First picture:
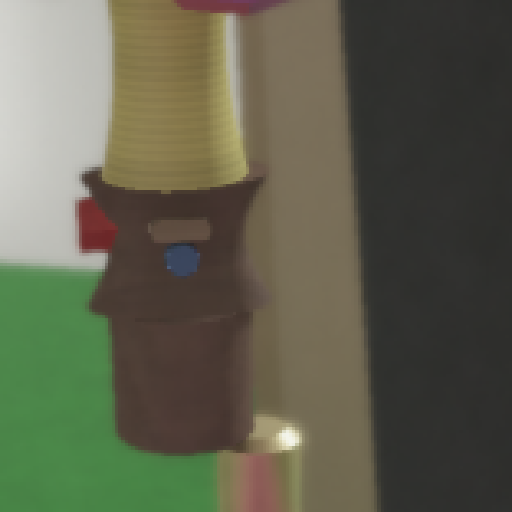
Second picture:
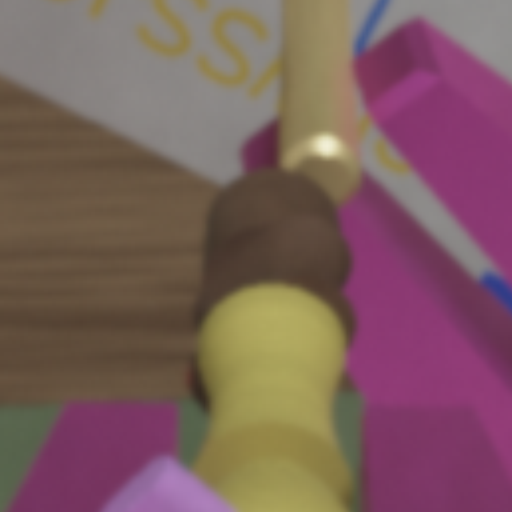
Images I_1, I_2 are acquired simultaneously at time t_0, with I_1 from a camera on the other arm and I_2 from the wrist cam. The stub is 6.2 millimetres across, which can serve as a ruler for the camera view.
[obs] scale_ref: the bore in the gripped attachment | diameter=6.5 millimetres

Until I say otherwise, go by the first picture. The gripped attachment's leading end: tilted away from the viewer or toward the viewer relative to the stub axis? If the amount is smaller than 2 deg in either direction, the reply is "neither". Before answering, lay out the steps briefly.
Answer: If it were straight, the gripped attachment would be seen about 68° from end-on
It's seen about 68° from end-on
Its tail end leans 68 - 68 = 0°
Final answer: neither
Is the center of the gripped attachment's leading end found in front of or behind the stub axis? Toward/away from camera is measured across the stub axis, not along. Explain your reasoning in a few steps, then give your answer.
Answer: The first picture: leading end at x=185, y=430, stub at x=256, y=426
The second picture: leading end at x=273, y=227, stub at x=321, y=180
Let g be the gap along the axis, d the offset away from the first picture's camera, and s the offset to the right in the first picture
s ≈ -5.3 mm
In the first picture it looks -0.1 mm out along the axis: 0.93 g + 0.38 d + 0.01 s = -0.1
In the second picture it looks 3.5 mm out along the axis: 0.42 g - 0.71 d - 0.56 s = 3.5
Solving: g = 0.2 mm, d = -0.6 mm
Final answer: In front
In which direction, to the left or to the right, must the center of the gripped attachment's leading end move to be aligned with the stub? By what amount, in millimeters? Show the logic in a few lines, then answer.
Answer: Leading end at x=185, y=430, stub at x=256, y=426
Gap along the axis ≈ 0.2 mm
Pushed straight on, it lands at x=185, y=432
Its miss has a component of 71.8 px to the left
Scale that way ≈ 13.59 px/mm
Offset = 71.8 / 13.59 = 5.3 mm
Final answer: Right, 5.3 mm
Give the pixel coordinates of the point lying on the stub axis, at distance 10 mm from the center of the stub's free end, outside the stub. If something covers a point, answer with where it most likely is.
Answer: x=253, y=297
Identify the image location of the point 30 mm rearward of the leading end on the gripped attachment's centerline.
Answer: x=168, y=15
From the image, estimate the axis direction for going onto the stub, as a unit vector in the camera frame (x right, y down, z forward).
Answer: [0.02, 0.92, 0.38]
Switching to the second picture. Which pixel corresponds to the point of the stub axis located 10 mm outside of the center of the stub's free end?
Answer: x=323, y=239
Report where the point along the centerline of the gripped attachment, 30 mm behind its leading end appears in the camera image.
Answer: x=271, y=434
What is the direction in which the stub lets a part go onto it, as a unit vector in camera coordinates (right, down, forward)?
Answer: [-0.03, -0.44, 0.90]
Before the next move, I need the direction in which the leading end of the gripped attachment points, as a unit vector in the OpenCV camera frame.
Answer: [-0.03, -0.44, 0.90]
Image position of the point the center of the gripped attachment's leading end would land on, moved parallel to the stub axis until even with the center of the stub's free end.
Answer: x=273, y=226
